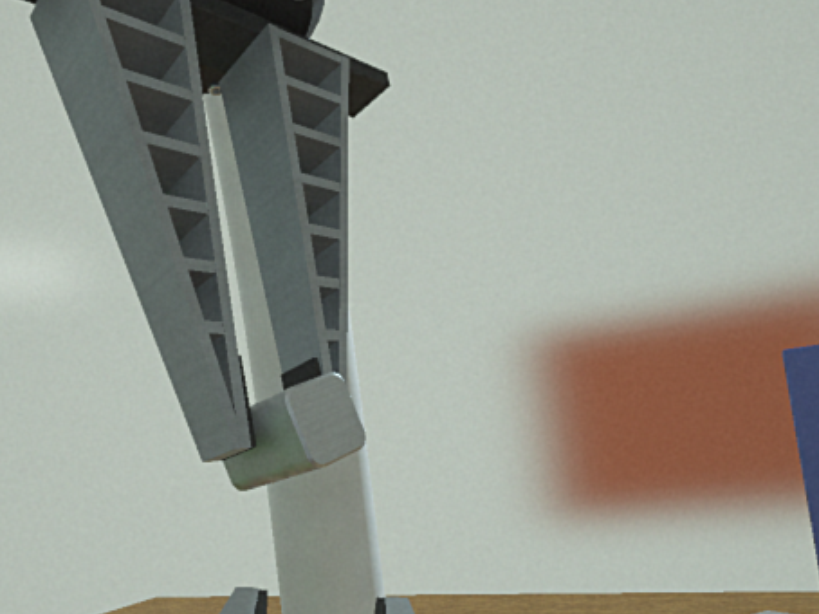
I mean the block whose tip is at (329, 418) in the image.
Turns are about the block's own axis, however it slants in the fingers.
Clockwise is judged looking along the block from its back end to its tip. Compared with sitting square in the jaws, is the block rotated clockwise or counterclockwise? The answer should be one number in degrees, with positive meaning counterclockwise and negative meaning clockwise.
-16
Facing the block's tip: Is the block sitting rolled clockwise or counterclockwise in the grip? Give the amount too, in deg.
counterclockwise, 16°
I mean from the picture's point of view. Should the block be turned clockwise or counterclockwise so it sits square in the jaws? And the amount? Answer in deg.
clockwise, 16°
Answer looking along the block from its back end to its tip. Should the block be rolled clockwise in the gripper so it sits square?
no
